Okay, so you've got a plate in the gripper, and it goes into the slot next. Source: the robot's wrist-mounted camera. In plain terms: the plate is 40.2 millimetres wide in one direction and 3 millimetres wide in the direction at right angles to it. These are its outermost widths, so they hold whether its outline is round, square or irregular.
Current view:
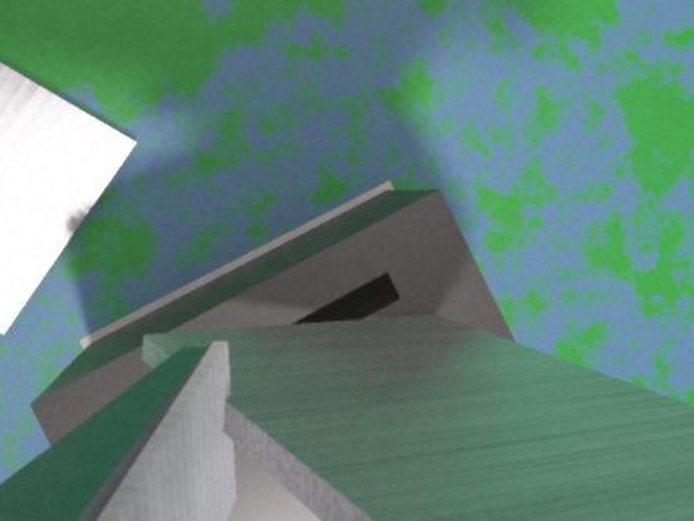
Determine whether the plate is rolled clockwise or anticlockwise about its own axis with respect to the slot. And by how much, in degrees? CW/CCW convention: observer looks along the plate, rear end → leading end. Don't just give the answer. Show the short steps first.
Across its leading end, its midline runs from [298, 346] to [299, 323]
Matched to the slot, that would run from [304, 344] to [294, 325]
So it's rolled about 28° clockwise
Answer: Clockwise, 28 degrees
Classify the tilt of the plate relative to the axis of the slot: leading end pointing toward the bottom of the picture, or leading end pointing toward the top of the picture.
Up
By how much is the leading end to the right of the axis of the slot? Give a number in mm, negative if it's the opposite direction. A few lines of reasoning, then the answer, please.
Leading end at [299, 334], slot at [260, 358]
Gap along the axis ≈ 8.4 mm
Pushed straight in, it lands at [296, 327]
Its miss has a component of 34.7 px to the right
Scale that way ≈ 7.35 px/mm
Offset = 34.7 / 7.35 = 4.7 mm
Answer: 4.7
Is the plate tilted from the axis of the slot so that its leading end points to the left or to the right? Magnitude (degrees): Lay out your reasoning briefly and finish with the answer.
Leading end at [299, 334]
50 mm back along its center line: [484, 429]
If it were straight, that would be at [330, 408]
The difference has a component of 158.0 px to the right
At about 11.03 px/mm, that's 158.0 / 11.03 = 14.3 mm
Its rear end leans asin(14.3 / 50) = 17° that way, so its leading end points to the left
Answer: Left, 17 degrees
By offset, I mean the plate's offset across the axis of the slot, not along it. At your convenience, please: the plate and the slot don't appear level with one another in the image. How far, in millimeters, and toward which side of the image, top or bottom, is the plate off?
Toward the top, 4.0 mm
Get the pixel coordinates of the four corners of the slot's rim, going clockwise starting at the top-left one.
[108, 422], [387, 271], [400, 298], [123, 451]
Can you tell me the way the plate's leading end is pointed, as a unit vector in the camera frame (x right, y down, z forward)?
[-0.52, 0.04, 0.85]
